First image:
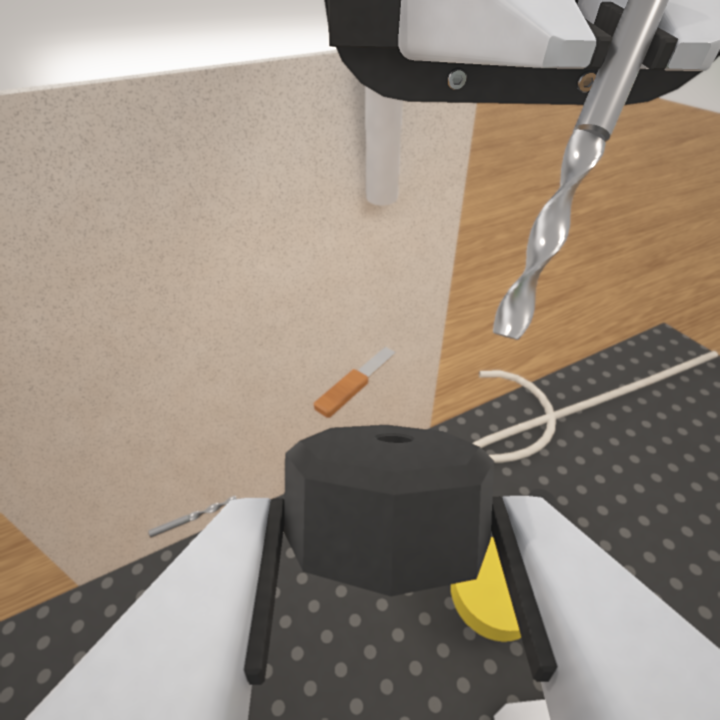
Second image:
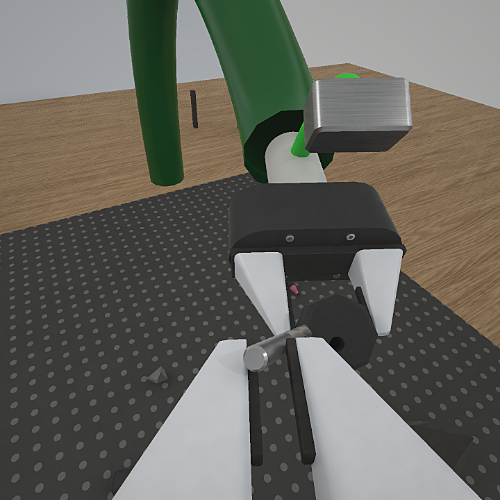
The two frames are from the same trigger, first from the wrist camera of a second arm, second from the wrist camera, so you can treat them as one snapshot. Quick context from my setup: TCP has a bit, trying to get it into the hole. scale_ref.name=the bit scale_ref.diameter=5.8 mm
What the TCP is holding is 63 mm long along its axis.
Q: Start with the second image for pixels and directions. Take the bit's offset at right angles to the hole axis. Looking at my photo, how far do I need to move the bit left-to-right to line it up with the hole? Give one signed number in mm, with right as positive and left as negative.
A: +17.3 mm
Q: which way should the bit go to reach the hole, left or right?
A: right
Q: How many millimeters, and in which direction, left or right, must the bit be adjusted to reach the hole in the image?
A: 17.3 mm, right
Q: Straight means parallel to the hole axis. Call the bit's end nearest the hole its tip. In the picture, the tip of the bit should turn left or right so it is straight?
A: left
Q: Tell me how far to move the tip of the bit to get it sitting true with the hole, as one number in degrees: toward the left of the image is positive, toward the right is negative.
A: 21°
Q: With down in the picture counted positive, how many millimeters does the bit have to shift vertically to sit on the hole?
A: 7.5 mm
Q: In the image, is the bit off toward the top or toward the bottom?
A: Top
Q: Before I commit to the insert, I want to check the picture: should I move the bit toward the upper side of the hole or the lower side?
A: Move it toward the lower side in the picture.
